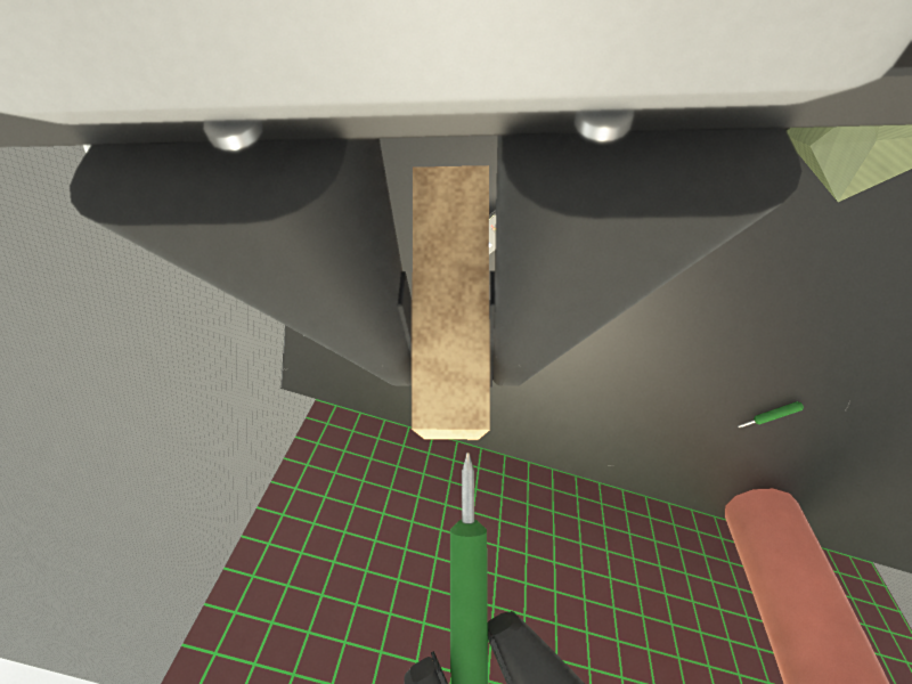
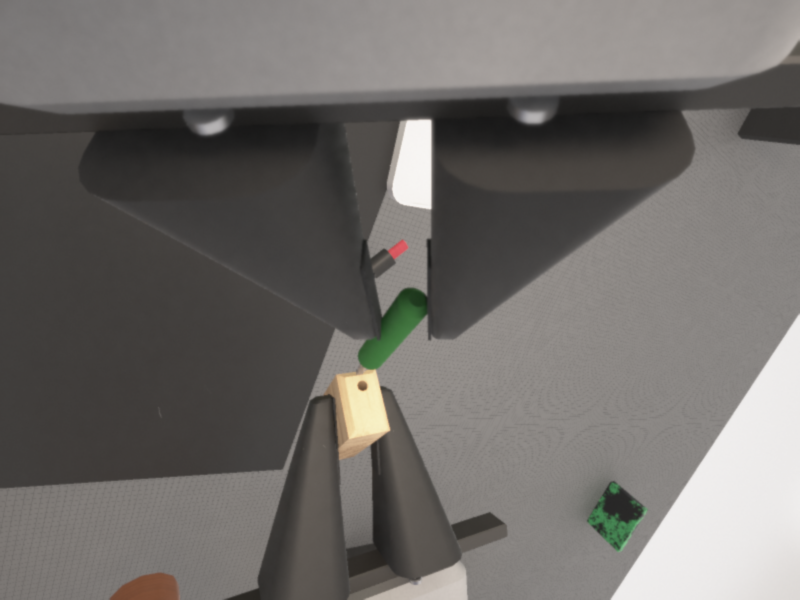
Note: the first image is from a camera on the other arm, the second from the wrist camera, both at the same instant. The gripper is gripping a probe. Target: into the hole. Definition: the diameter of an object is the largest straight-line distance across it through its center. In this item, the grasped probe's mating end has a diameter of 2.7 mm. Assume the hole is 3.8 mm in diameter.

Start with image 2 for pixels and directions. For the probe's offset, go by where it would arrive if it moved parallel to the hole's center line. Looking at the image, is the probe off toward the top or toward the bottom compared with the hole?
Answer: It's off toward the top of the image.
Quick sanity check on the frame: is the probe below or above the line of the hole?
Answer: Above
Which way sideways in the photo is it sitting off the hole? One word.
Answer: left
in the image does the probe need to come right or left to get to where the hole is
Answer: right
